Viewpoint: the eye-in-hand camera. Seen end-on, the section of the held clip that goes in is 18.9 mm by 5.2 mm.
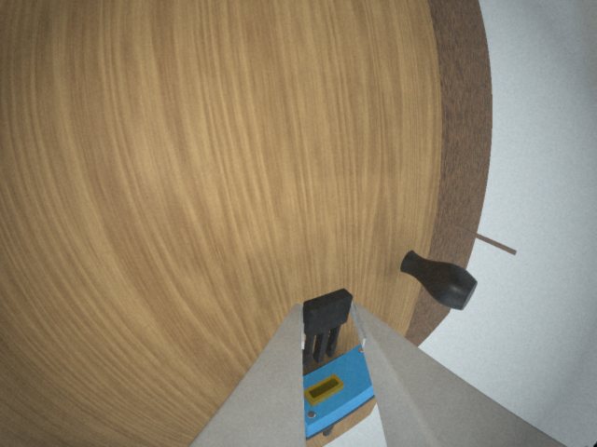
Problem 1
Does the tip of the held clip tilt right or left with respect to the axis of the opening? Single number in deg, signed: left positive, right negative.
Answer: 3

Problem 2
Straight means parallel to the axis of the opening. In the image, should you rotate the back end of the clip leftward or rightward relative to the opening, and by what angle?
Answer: Leftward, 3°

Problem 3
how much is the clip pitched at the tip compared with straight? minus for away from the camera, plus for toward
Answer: +2°

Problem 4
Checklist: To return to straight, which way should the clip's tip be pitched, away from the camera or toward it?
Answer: The tip should be pitched 2° away from the camera.

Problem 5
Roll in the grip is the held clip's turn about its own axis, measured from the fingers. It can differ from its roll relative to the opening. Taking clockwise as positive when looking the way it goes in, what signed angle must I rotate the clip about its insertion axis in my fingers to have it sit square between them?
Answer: 28°

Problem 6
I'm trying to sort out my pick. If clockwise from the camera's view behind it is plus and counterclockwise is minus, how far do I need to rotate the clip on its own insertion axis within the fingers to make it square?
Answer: 28°

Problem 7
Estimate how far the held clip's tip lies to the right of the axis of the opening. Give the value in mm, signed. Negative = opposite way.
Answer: -6.0

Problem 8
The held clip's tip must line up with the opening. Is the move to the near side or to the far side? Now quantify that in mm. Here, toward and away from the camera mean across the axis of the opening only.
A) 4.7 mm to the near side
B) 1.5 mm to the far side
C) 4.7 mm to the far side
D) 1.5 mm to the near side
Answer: A

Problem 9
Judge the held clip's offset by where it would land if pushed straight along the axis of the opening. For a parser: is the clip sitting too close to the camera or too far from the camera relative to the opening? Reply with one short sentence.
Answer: It is too far from the camera.
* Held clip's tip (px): [317, 359]
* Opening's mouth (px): [324, 387]
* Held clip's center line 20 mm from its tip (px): [322, 338]
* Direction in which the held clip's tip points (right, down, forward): [-0.04, 0.93, 0.37]
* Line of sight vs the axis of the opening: 27°
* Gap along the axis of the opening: 26.8 mm
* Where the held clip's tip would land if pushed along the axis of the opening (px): [315, 380]
